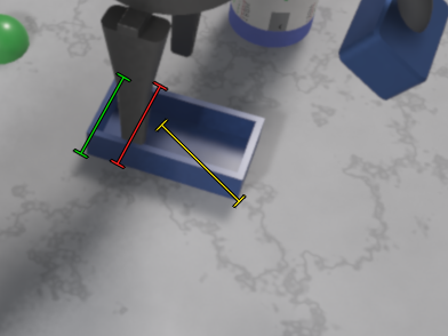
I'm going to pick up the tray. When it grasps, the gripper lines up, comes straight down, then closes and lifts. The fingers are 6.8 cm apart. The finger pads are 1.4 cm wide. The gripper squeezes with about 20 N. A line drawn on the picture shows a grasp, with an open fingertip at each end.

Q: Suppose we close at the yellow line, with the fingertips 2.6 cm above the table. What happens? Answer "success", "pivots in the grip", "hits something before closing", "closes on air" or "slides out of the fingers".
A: closes on air
